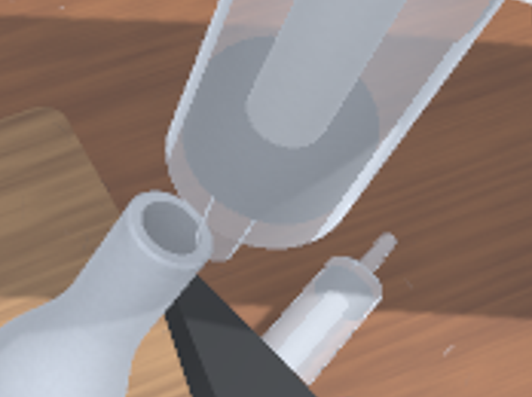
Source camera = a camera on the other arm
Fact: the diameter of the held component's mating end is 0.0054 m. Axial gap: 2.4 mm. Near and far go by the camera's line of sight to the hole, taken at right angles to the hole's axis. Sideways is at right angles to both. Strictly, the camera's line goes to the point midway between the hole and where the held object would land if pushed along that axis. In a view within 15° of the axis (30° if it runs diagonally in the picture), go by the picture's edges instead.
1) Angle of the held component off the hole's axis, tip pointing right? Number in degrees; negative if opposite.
+5
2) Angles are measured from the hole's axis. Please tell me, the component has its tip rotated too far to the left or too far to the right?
Too far to the right.
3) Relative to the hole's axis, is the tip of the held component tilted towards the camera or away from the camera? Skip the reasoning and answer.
Away
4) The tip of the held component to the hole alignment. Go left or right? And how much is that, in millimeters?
5 mm left
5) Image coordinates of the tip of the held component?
(215, 242)
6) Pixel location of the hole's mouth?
(171, 227)
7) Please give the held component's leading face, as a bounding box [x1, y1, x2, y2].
[195, 224, 235, 261]
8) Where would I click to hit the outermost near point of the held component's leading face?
(204, 257)
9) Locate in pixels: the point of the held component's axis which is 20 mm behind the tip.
(263, 155)
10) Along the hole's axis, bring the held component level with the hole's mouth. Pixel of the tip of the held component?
(205, 254)
